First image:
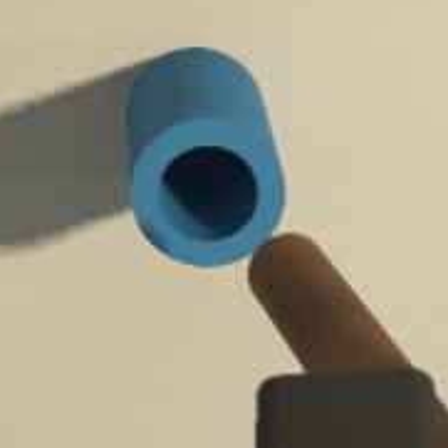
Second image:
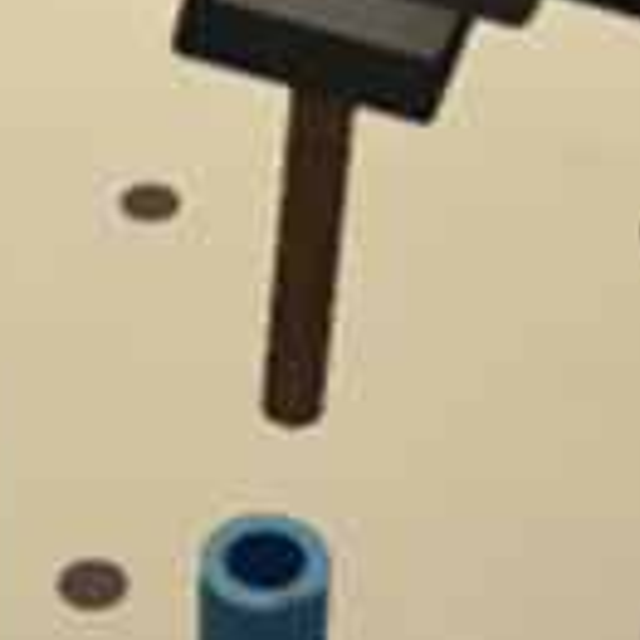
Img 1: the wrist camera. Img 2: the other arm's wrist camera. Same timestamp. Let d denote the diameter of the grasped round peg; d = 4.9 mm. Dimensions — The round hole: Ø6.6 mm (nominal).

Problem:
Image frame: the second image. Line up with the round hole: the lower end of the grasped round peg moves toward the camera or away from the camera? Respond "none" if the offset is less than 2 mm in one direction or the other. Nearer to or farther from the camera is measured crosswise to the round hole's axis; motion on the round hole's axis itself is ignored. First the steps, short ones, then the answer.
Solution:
The second image: tip at (291, 414), round hole at (265, 559)
The first image: tip at (284, 268), round hole at (208, 194)
Let g be the gap along the axis, d the offset away from the second image's camera, and s the offset to the right in the second image
s ≈ 1.6 mm
In the second image it looks 11.0 mm out along the axis: 0.69 g + 0.73 d = 11.0
In the first image it looks 3.9 mm across the axis (right is positive): 1.0 d + 0.07 s = 3.9
Solving: g = 11.9 mm, d = 3.8 mm
Answer: Toward
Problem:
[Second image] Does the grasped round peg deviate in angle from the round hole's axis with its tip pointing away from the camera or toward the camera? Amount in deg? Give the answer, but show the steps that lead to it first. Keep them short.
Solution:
If it were straight, the grasped round peg would be seen about 46° from end-on
It's seen about 56° from end-on
Its back end leans 56 - 46 = 10° away from the camera, so its tip points toward the camera
Answer: Toward, 10°
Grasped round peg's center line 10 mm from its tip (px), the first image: (330, 331)
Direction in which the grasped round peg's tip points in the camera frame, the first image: [-0.30, -0.43, 0.85]
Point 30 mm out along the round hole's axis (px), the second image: (274, 269)
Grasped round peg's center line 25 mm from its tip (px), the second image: (320, 127)
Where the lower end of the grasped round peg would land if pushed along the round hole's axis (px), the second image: (287, 525)
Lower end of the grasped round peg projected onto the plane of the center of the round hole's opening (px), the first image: (269, 204)
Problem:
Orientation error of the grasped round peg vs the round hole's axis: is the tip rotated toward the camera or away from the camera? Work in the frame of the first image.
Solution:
Toward
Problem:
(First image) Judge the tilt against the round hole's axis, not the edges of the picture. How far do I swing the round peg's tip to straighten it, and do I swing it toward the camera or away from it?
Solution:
3°, away from the camera
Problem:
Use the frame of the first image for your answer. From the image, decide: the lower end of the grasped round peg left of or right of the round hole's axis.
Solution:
Right
